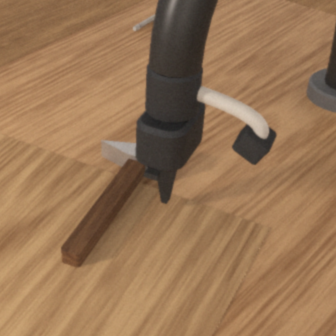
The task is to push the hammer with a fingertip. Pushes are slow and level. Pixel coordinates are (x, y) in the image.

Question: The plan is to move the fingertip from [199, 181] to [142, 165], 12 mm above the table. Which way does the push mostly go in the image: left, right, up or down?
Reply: left

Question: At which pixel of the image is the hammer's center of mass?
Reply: [139, 164]

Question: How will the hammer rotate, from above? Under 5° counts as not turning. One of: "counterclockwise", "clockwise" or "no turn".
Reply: no turn
